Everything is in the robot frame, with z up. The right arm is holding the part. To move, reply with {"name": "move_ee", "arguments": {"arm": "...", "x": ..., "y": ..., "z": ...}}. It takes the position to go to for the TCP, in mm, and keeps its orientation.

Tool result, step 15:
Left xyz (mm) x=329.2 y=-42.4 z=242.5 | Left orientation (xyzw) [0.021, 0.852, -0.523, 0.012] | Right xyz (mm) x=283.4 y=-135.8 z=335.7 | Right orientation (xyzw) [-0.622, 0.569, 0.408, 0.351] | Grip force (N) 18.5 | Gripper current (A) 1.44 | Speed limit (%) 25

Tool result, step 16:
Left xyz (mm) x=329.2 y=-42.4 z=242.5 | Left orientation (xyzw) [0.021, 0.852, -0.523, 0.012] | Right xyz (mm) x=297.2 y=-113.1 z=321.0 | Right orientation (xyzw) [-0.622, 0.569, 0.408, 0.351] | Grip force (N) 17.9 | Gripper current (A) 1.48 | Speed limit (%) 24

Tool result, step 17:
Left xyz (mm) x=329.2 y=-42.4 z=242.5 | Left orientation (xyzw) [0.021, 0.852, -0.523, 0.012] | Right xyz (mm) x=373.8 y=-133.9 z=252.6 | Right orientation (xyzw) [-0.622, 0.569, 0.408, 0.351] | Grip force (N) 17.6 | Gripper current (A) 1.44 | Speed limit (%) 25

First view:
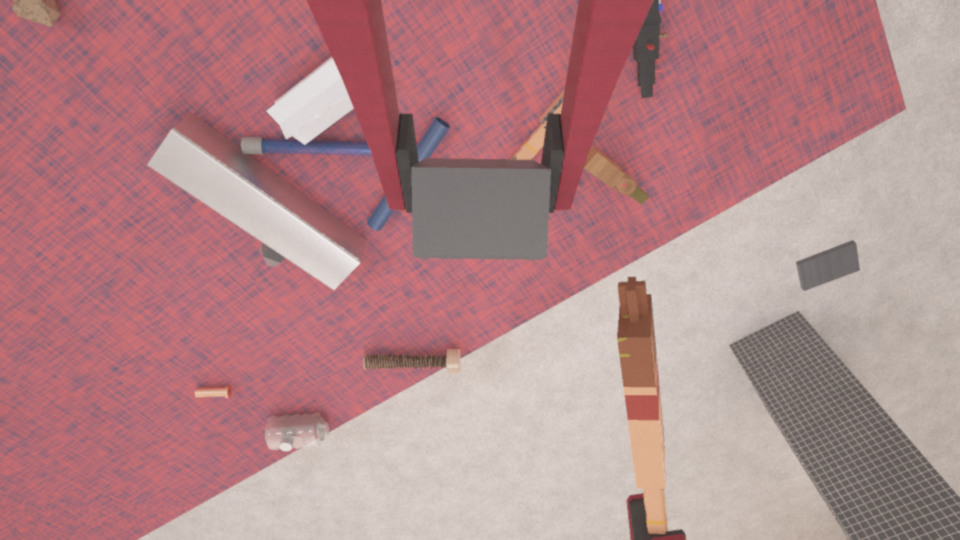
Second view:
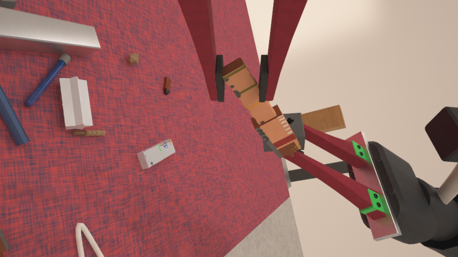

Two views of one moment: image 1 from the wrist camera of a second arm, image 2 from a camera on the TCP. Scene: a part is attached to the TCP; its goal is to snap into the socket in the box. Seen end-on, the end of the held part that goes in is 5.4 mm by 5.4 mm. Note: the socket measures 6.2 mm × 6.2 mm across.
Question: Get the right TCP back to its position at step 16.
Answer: {"name": "move_ee", "arguments": {"arm": "right", "x": 297.2, "y": -113.1, "z": 321.0}}
